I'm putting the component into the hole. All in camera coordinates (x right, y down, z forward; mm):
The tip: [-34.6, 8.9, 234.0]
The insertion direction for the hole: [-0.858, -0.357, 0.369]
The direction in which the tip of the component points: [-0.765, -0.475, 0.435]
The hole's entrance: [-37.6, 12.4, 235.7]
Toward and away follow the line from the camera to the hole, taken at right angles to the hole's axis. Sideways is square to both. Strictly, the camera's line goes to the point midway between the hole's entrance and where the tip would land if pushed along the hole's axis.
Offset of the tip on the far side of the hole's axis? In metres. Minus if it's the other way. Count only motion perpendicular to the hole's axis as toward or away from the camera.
-0.002

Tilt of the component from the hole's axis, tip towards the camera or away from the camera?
Away

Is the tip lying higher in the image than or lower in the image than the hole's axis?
Higher

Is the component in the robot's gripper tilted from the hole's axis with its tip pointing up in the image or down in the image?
Up
